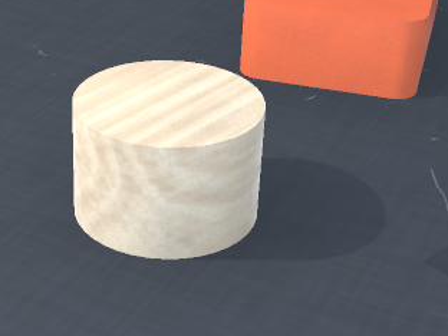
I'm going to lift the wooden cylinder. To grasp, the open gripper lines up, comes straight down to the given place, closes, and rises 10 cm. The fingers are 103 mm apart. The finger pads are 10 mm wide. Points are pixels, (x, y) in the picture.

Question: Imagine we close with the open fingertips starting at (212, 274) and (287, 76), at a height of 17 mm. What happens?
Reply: It slips out as the fingers close.
